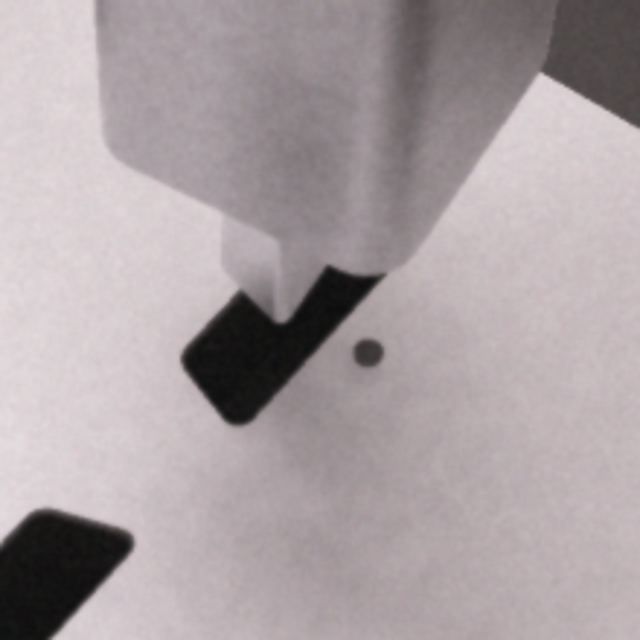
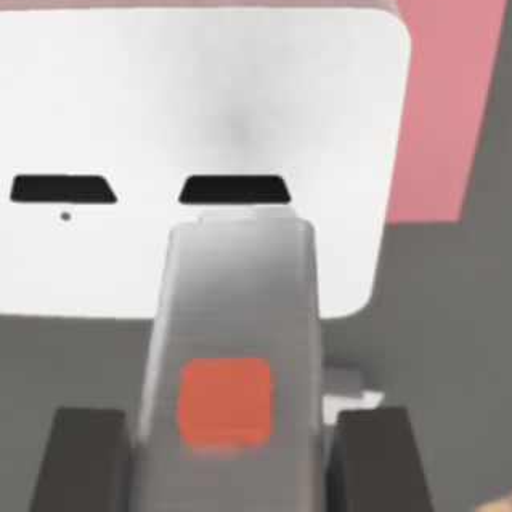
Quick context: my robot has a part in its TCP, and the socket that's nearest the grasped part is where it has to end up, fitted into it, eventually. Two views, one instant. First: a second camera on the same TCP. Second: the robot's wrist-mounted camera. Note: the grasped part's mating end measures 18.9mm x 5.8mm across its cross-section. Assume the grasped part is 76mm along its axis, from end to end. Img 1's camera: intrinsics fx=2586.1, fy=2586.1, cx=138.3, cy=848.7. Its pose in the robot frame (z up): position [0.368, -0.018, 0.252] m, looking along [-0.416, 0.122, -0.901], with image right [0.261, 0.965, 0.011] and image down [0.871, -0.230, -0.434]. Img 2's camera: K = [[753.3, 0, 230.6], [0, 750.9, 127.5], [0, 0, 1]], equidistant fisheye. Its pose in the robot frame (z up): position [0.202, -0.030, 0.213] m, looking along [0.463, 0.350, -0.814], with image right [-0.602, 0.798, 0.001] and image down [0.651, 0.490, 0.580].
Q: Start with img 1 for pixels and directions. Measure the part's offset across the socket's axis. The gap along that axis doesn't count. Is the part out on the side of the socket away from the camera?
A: Yes

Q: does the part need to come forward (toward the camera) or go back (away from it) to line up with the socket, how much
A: forward, 2 mm

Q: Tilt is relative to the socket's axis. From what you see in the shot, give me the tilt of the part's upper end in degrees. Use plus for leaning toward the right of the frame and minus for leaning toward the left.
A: -2°

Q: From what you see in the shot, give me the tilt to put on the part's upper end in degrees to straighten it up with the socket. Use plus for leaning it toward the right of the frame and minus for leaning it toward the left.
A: 2°

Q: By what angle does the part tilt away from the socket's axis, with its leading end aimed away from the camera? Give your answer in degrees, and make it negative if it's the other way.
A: 3

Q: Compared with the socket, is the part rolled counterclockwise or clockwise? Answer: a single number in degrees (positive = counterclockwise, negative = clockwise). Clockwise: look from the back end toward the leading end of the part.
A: 6

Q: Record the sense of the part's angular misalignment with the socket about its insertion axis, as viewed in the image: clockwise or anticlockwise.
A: anticlockwise
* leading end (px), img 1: [317, 205]
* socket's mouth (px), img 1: [290, 306]
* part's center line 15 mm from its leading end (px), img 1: [328, 45]
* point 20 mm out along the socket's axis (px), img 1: [312, 95]
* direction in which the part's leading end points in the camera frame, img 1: [0.02, 0.40, 0.92]
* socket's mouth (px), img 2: [234, 190]
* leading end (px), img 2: [248, 220]
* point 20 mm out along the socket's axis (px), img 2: [235, 274]
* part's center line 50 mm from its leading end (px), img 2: [234, 497]
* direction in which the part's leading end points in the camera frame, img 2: [0.05, -0.58, 0.81]
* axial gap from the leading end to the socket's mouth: 8 mm
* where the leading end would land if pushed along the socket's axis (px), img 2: [247, 189]
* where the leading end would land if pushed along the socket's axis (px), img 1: [308, 284]

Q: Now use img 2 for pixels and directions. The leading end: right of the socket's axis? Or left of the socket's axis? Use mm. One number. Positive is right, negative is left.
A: 2

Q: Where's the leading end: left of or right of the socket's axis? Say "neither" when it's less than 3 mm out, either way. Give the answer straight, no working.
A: neither
